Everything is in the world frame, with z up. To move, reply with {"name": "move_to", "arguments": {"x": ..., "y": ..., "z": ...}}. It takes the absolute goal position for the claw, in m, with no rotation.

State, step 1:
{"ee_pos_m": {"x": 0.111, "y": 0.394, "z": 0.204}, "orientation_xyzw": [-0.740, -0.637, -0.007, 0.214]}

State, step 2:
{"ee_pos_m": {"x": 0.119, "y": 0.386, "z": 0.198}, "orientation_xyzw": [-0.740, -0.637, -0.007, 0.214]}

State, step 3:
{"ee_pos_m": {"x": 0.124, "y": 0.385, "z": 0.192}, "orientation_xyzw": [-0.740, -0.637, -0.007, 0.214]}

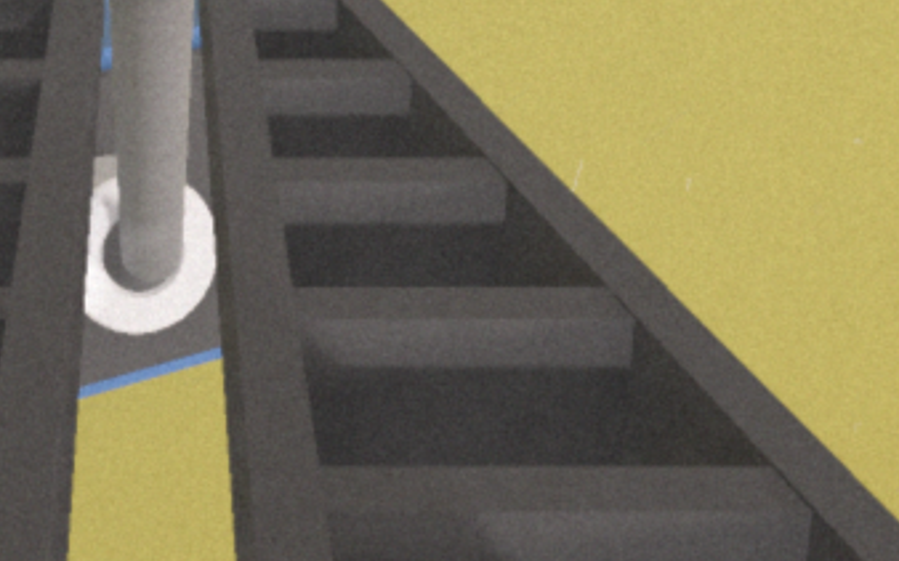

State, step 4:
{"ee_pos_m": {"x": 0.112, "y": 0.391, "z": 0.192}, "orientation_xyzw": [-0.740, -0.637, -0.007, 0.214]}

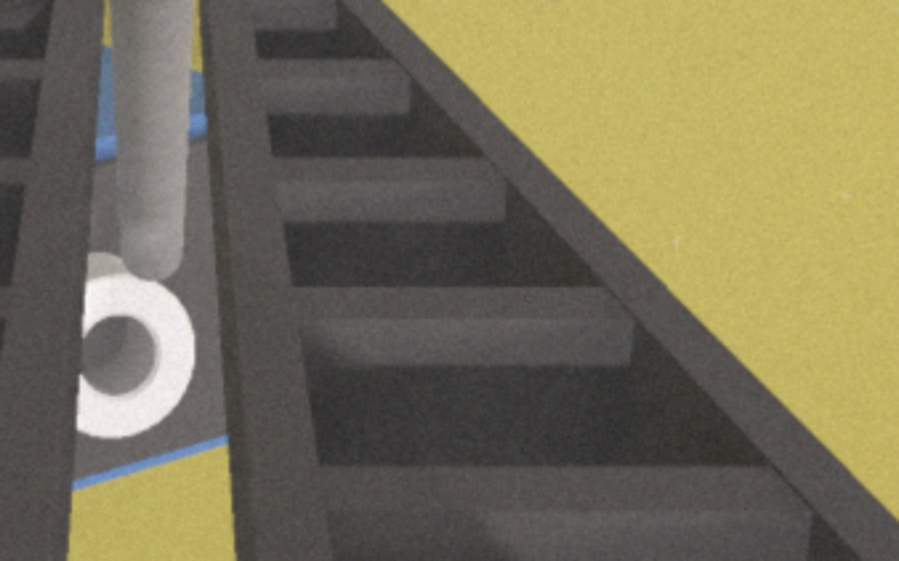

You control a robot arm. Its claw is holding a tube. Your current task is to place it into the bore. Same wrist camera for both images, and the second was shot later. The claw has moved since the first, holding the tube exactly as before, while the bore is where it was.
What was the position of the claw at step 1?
{"x": 0.111, "y": 0.394, "z": 0.204}
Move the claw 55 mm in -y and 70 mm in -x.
{"name": "move_to", "arguments": {"x": 0.042, "y": 0.336, "z": 0.192}}
